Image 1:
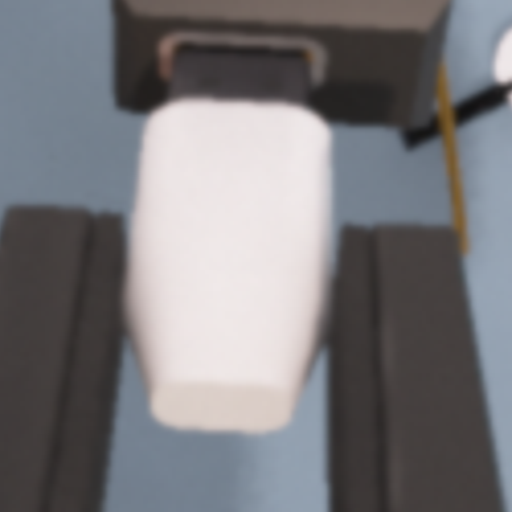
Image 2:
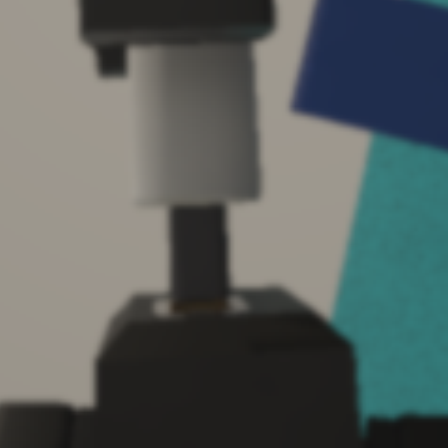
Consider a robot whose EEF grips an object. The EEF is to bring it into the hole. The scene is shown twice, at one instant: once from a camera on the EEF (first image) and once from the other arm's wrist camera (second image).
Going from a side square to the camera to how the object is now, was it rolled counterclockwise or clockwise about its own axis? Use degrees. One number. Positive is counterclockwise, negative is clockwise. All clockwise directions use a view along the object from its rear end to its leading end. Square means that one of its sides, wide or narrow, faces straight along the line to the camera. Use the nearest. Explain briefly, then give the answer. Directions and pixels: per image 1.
Across its leading end, its midline runs from (172, 65) to (310, 72)
Square to the camera, that would run from (172, 65) to (310, 72)
So it's rolled about 0°
So: 0
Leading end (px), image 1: (241, 69)
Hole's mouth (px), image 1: (242, 62)
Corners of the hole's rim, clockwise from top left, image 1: (172, 40), (313, 47), (310, 83), (171, 76)
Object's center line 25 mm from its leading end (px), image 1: (224, 364)
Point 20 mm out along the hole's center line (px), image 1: (229, 285)
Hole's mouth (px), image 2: (199, 305)
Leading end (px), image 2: (199, 295)
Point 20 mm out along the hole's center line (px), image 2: (190, 51)
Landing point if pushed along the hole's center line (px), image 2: (199, 305)
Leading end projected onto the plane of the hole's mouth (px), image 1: (242, 62)
